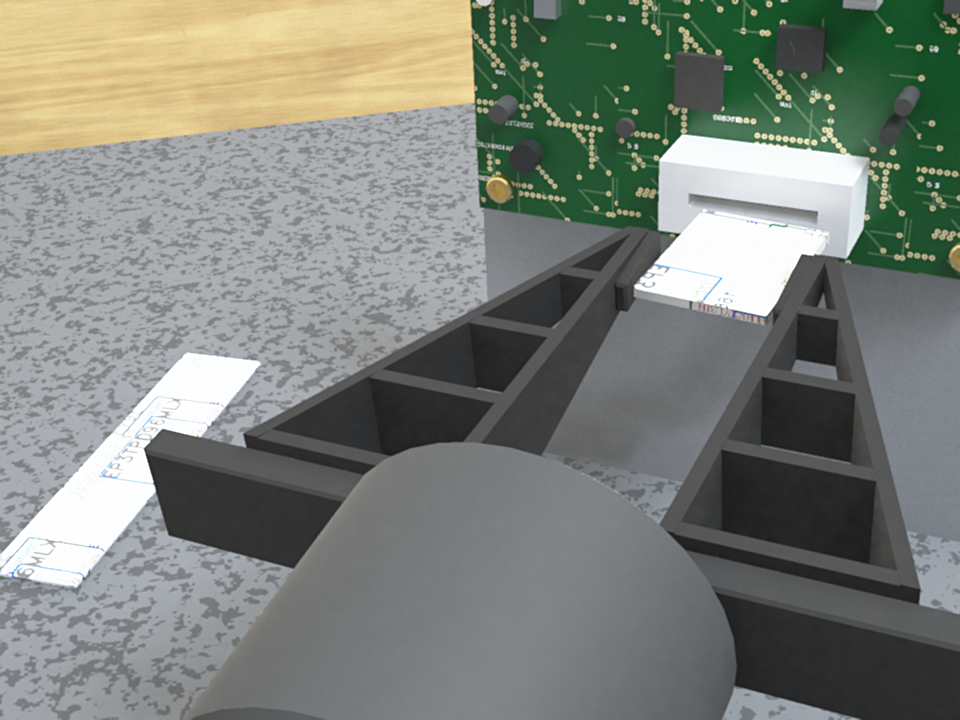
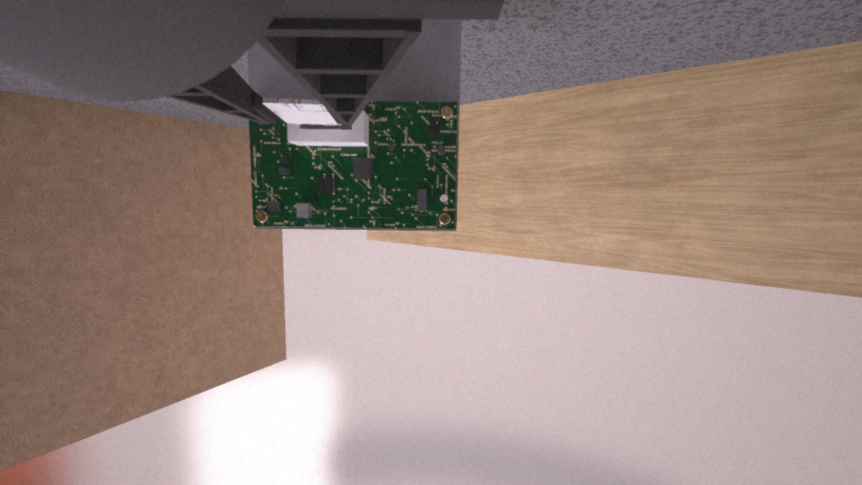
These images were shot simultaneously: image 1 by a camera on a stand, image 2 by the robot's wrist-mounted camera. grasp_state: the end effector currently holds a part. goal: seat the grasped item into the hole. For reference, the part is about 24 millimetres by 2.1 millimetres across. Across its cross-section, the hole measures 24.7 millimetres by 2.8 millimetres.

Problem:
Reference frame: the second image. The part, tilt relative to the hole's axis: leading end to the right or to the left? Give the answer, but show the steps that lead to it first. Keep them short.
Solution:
Leading end at x=314, y=122
30 mm back along its center line: x=296, y=102
If it were straight, that would be at x=290, y=106
The difference has a component of 6.4 px to the right
At about 2.65 px/mm, that's 6.4 / 2.65 = 2.4 mm
Its rear end leans asin(2.4 / 30) = 5° that way, so its leading end points to the left
Answer: Left

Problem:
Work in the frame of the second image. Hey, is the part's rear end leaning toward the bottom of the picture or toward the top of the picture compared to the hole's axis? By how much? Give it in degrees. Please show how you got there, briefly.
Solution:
Leading end at x=314, y=122
30 mm back along its center line: x=296, y=102
If it were straight, that would be at x=290, y=106
The difference has a component of 3.5 px toward the top of the picture
At about 2.75 px/mm, that's 3.5 / 2.75 = 1.3 mm
Its rear end leans asin(1.3 / 30) = 2° that way, so its leading end points toward the bottom of the picture
Answer: Up, 2 degrees

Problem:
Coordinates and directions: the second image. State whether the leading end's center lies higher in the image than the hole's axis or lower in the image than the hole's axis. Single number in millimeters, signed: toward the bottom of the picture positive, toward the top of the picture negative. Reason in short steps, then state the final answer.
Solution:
Leading end at x=314, y=122, hole at x=325, y=126
Gap along the axis ≈ 4.2 mm
Pushed straight in, it lands at x=317, y=124
Its miss has a component of 2.2 px toward the top of the picture
Scale that way ≈ 2.19 px/mm
Offset = 2.2 / 2.19 = 1.0 mm
Answer: -1.0

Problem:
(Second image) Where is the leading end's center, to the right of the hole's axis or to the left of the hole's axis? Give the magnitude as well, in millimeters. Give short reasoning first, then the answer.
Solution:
Leading end at x=314, y=122, hole at x=325, y=126
Gap along the axis ≈ 4.2 mm
Pushed straight in, it lands at x=317, y=124
Its miss has a component of 8.1 px to the left
Scale that way ≈ 2.12 px/mm
Offset = 8.1 / 2.12 = 3.8 mm
Answer: Left, 3.8 mm
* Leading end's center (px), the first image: x=765, y=225
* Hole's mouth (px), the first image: x=751, y=208
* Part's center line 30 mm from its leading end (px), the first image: x=702, y=300
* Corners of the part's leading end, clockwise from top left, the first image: x=704, y=209, x=829, y=231, x=828, y=242, x=704, y=219
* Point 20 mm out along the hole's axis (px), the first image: x=719, y=253
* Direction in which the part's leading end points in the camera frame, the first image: [0.49, -0.49, 0.72]
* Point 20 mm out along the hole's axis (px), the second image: x=312, y=117
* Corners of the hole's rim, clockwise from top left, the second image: x=299, y=122, x=351, y=123, x=351, y=129, x=299, y=128
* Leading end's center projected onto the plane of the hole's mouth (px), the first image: x=771, y=216
